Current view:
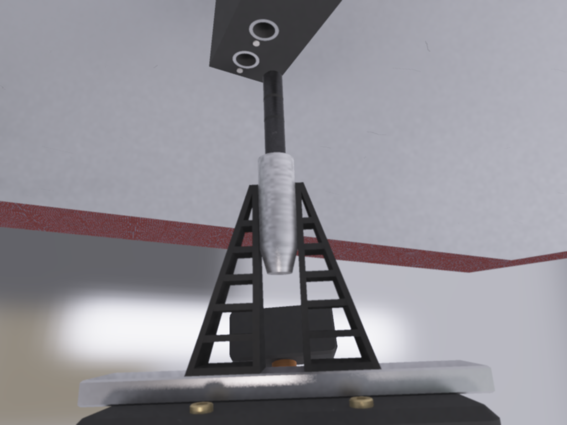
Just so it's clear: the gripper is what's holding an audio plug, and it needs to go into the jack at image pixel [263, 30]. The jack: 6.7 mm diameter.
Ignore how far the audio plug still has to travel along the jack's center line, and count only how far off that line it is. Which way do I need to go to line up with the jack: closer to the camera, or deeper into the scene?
Closer to the camera.
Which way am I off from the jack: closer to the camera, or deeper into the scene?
Deeper into the scene.
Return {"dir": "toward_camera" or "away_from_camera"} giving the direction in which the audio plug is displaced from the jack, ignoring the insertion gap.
{"dir": "away_from_camera"}
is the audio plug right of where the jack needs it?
yes
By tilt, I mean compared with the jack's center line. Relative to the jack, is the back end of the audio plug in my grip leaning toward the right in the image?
Yes
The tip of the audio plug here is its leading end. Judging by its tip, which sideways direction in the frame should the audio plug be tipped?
Right
